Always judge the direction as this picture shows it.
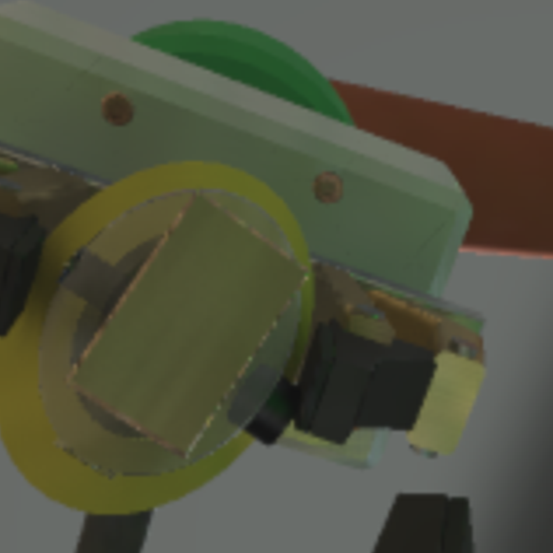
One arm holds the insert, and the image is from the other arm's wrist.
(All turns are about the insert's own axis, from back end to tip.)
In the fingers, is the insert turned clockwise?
yes
